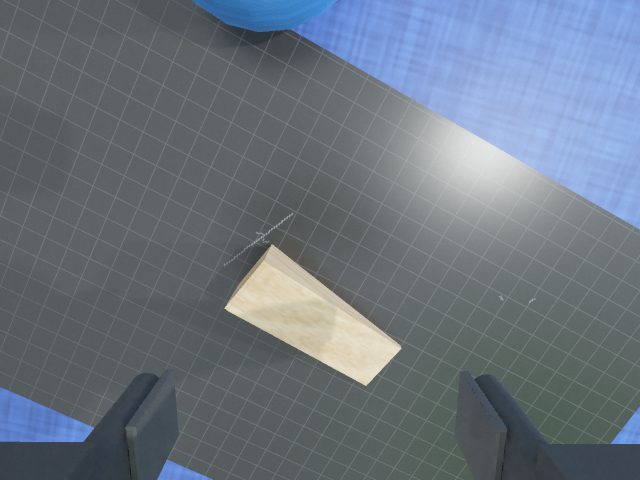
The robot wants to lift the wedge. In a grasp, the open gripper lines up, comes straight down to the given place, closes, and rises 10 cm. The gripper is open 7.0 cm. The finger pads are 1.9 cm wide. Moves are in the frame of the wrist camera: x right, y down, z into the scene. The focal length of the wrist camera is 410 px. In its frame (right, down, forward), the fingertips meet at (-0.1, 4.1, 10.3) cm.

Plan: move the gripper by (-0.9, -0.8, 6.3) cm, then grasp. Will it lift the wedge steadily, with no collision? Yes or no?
No

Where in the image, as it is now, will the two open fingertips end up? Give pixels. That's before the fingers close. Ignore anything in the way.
(208, 320) and (382, 321)

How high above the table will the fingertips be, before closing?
2.3 cm
